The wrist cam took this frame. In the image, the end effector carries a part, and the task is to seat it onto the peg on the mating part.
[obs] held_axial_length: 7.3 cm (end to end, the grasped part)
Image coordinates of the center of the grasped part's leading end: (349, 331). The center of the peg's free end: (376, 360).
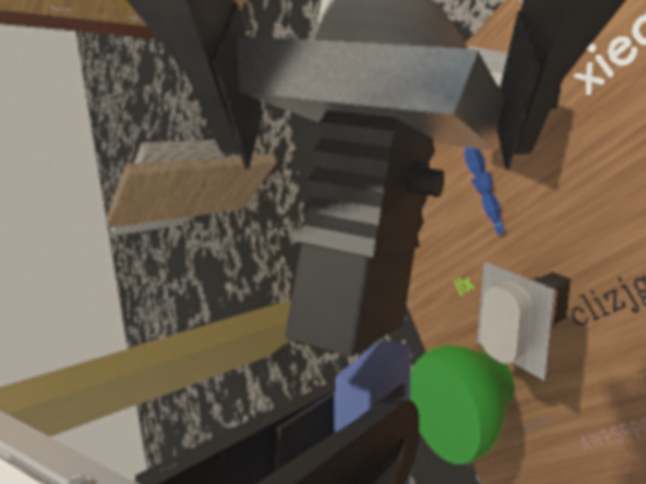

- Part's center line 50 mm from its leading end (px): (386, 115)
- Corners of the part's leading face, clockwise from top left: (281, 337), (347, 310), (404, 325), (352, 358)
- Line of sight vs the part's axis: 74 degrees
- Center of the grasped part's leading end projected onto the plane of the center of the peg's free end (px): (349, 384)
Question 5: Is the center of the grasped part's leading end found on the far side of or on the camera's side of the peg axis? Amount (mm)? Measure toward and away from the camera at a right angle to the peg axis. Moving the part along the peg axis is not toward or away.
Camera's side, 12 mm
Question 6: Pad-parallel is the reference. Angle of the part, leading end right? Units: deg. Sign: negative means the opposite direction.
-9
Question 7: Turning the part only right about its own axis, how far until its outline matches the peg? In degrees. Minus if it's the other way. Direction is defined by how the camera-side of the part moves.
-4
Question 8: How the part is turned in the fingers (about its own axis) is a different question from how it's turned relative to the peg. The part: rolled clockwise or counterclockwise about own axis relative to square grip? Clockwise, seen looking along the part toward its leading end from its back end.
Clockwise
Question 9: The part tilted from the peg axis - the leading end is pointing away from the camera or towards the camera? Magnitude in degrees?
Towards, 5 degrees
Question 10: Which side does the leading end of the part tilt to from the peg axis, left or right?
Left
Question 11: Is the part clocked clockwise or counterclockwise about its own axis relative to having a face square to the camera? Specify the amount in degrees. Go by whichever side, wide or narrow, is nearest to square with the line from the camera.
Clockwise, 23 degrees
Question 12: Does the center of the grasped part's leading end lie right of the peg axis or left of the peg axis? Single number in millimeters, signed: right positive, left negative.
-6
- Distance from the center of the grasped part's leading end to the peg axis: 13 mm
